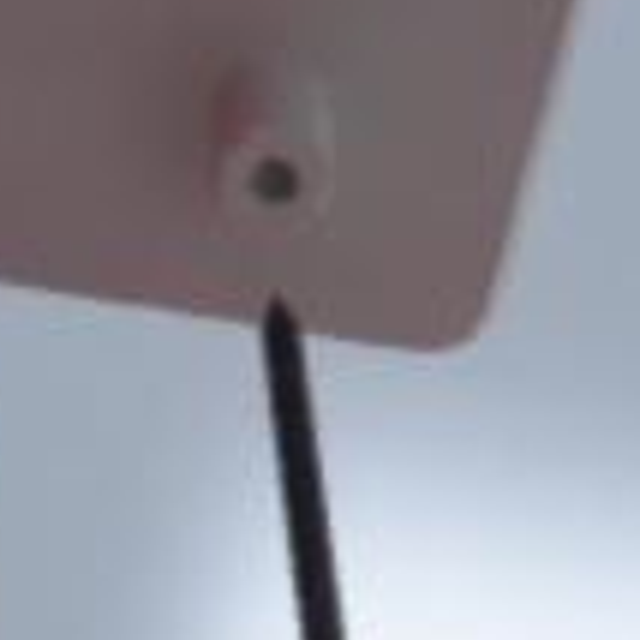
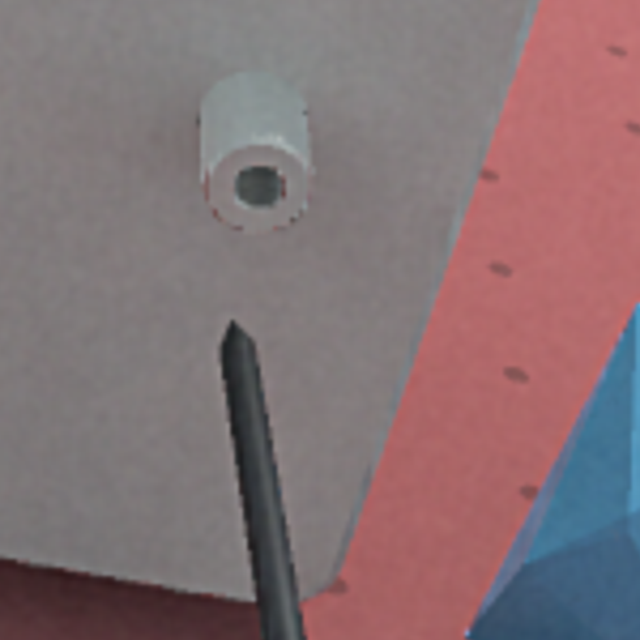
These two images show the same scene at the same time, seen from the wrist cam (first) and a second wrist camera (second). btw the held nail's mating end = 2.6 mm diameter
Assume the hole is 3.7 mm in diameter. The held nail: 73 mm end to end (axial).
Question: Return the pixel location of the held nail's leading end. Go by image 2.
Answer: (233, 322)

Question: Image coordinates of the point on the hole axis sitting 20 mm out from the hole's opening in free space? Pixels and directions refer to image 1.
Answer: (272, 340)

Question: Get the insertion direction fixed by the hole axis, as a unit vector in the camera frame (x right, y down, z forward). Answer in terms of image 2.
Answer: [-0.04, -0.53, 0.84]

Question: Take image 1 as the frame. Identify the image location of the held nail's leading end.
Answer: (275, 297)

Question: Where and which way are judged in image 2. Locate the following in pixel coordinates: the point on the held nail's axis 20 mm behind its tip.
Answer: (257, 474)

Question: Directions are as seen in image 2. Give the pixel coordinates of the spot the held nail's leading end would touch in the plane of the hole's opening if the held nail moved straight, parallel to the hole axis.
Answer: (223, 184)

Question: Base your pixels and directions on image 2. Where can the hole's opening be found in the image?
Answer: (258, 188)

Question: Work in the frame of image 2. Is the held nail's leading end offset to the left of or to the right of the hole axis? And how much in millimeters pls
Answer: 2.7 mm left

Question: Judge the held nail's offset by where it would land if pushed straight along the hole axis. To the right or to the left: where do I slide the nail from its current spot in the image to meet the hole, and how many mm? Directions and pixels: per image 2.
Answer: To the right, 2.7 mm

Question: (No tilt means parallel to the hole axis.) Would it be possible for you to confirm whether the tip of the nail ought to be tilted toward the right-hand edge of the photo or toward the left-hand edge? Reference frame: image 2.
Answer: It ought to be tilted toward the right-hand edge.

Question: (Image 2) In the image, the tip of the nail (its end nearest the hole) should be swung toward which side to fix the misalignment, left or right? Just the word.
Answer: right

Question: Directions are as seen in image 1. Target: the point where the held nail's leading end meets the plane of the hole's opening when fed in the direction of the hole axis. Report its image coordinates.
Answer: (275, 150)

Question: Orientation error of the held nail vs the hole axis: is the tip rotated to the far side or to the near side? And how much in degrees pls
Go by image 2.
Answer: 4 degrees to the far side

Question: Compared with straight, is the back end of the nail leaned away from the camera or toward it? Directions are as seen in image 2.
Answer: Toward the camera

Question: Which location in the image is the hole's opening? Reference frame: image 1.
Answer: (272, 183)

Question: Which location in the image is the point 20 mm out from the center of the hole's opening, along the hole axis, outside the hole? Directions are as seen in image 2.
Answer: (271, 333)

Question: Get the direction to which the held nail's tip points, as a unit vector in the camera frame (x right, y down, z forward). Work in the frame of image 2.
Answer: [-0.09, -0.47, 0.88]

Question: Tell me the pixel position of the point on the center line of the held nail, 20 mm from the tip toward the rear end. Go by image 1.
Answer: (302, 489)

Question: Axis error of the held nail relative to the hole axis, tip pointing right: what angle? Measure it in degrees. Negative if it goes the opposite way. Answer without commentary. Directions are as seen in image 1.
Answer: -4
